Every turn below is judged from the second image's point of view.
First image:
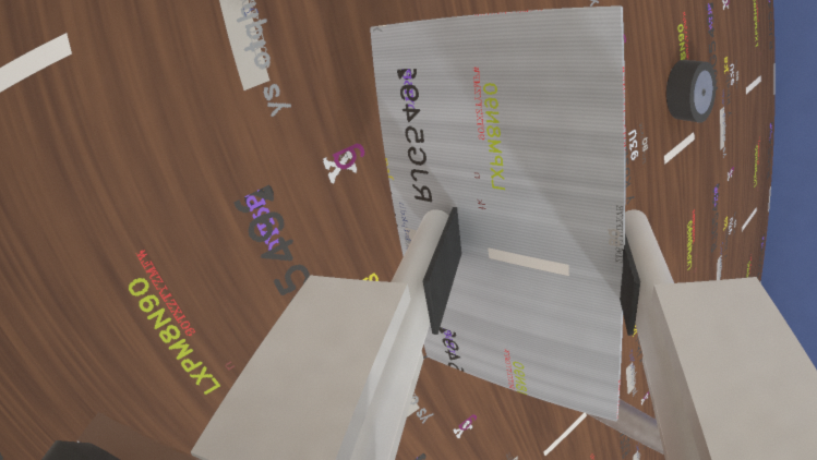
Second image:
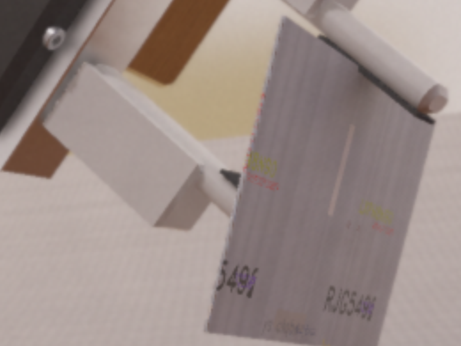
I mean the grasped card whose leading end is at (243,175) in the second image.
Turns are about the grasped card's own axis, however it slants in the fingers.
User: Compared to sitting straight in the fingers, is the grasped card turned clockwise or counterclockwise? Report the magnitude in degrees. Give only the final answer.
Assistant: counterclockwise, 27°
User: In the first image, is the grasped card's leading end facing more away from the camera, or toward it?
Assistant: away
